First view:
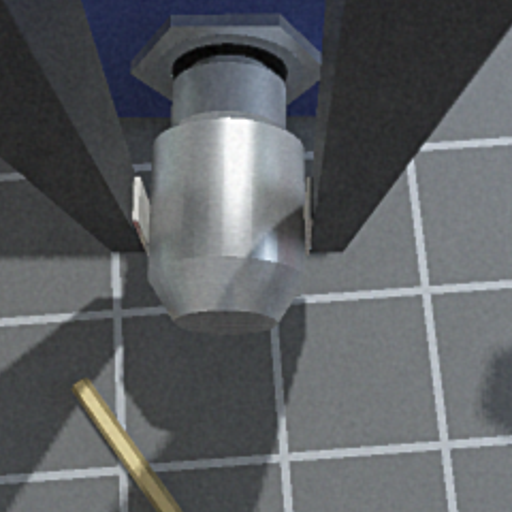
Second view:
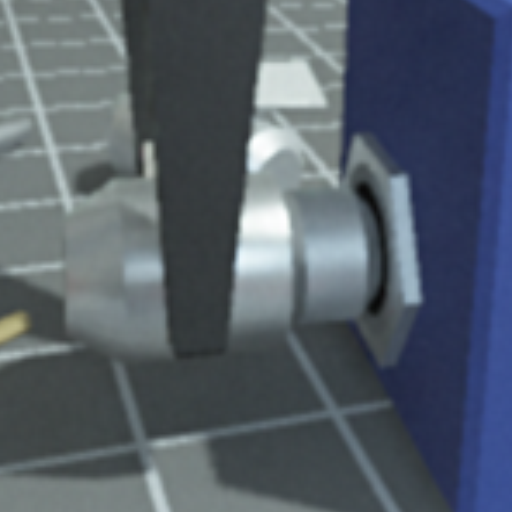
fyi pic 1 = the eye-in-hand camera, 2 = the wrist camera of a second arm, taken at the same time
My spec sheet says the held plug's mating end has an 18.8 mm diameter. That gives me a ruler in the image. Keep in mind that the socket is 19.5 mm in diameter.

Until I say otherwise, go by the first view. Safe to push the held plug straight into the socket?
Yes. It's lined up and straight, so push it straight in.
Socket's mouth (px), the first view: (229, 72)
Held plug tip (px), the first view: (229, 74)
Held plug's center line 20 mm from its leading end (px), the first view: (228, 186)
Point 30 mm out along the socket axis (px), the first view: (228, 243)
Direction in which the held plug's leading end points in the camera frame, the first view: [0.00, -0.97, 0.26]
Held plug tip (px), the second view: (366, 249)
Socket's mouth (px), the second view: (368, 247)
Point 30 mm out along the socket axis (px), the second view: (161, 266)
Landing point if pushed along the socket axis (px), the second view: (368, 249)
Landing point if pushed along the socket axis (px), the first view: (229, 73)
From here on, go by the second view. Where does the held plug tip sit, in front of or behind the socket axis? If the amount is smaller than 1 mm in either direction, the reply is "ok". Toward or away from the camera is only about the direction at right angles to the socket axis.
ok
